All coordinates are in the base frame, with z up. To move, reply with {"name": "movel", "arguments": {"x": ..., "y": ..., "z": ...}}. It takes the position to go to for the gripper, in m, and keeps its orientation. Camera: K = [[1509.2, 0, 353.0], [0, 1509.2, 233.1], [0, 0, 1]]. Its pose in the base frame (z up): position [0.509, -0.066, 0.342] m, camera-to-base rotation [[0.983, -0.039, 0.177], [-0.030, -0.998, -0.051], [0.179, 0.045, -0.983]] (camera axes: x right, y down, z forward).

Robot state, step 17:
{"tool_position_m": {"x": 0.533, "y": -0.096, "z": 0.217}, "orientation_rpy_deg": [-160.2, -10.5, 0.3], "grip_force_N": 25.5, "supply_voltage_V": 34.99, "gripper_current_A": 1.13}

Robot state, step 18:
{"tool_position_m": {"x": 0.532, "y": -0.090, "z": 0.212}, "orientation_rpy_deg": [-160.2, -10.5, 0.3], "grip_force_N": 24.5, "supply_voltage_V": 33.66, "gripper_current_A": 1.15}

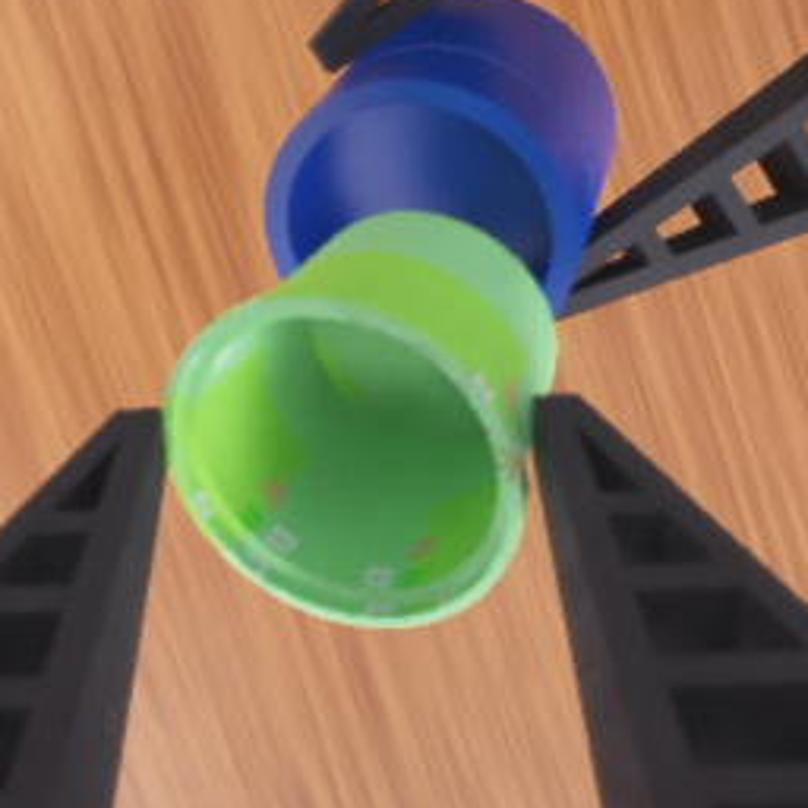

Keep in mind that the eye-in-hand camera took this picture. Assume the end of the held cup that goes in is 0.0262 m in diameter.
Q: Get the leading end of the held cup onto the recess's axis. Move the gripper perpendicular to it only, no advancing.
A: {"name": "movel", "arguments": {"x": 0.528, "y": -0.086, "z": 0.212}}
